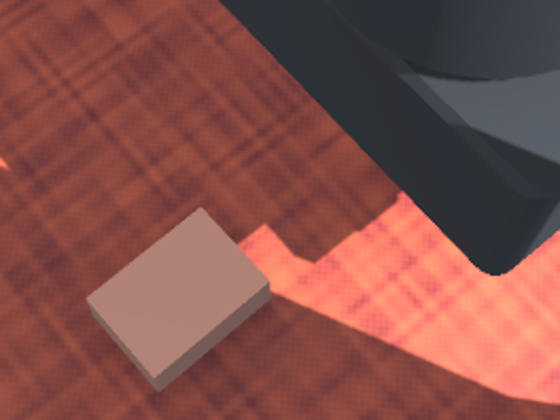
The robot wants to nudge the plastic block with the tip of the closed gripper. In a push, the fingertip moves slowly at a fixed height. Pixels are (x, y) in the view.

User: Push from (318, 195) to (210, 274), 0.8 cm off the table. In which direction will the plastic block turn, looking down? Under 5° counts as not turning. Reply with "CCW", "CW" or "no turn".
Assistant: no turn
